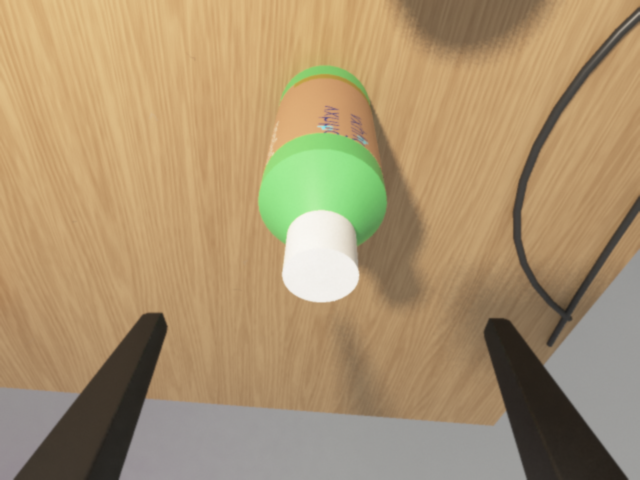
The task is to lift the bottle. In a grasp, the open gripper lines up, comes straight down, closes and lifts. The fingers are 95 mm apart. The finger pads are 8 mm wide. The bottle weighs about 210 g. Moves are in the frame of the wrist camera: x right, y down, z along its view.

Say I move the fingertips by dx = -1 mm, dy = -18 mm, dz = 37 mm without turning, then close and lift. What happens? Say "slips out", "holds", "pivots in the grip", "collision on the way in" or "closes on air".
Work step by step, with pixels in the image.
Open fingertips: (197, 253) and (445, 257)
Their height above the table: 135 mm
Way in: clear.
The fingers overlap it by 10 mm from their tips.
Width at the pads: 27 mm
Once gripped, the pads press on it head-on.
Weight: about 210 g
Center of mass: (323, 160), 2 mm horizontally from the middle of where it's gripped
The pads can hold that.
Answer: holds
